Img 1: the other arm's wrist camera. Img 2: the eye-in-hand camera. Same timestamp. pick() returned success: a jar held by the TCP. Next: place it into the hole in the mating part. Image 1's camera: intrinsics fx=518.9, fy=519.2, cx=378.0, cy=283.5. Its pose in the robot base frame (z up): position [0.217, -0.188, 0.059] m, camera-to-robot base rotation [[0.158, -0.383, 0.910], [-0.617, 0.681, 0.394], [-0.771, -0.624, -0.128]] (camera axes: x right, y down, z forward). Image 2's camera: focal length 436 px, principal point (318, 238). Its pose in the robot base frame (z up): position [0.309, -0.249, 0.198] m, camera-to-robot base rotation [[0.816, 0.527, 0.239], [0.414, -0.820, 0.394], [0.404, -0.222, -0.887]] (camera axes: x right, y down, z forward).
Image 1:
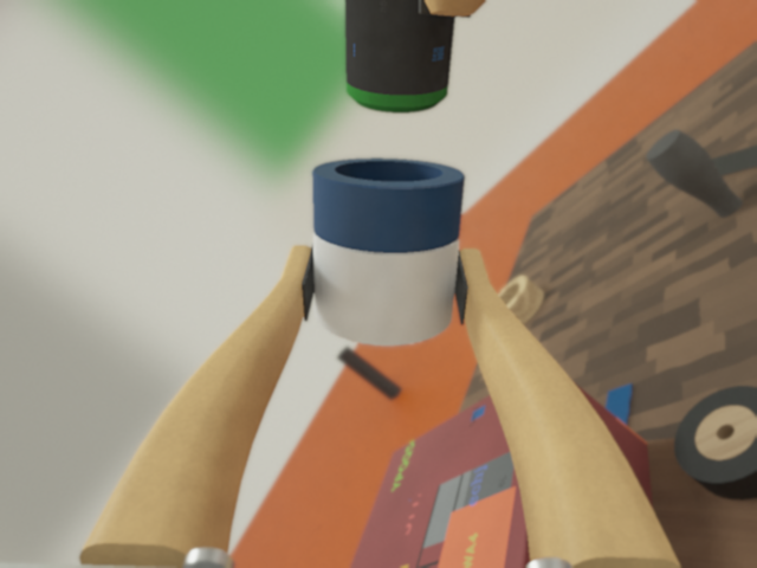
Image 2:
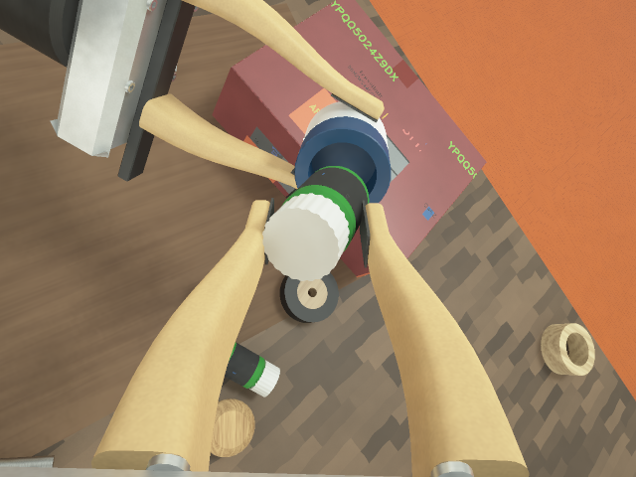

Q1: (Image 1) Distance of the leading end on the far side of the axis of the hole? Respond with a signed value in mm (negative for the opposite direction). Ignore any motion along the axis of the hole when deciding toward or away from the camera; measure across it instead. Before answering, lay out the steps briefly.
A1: Image 1: leading end at (396, 99), hole at (388, 170)
Image 2: leading end at (337, 196), hole at (342, 175)
Let g be the gap along the axis, d the offset away from image 1's camera, and s the offset to the right in image 1
s ≈ 1.3 mm
In image 1 it looks 16.0 mm out along the axis: 0.98 g + 0.19 d = 16.0
In image 2 it looks -0.9 mm across the axis (right is positive): 0.91 d - 0.41 s = -0.9
Solving: g = 16.4 mm, d = -0.4 mm
Answer: -0.4
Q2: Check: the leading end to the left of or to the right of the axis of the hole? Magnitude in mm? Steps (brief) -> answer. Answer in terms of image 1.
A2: Leading end at (396, 99), hole at (388, 170)
Gap along the axis ≈ 16.4 mm
Pushed straight in, it lands at (393, 170)
Its miss has a component of 5.2 px right
Scale that way ≈ 4.08 px/mm
Offset = 5.2 / 4.08 = 1.3 mm
Answer: right, 1.3 mm
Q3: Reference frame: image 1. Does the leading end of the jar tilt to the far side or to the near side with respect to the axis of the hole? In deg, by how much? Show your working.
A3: If it were straight, the jar would be seen about 86° from end-on
It's seen about 73° from end-on
Its tail end leans 86 - 73 = 13° to the near side, so its leading end points to the far side
Answer: far side, 13°
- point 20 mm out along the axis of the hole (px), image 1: (391, 83)
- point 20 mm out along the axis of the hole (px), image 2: (339, 198)
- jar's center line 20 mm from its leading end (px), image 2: (321, 216)
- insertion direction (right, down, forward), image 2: [0.09, -0.52, 0.85]
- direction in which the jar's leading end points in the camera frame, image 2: [0.29, -0.41, 0.87]
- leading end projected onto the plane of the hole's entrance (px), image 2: (339, 177)
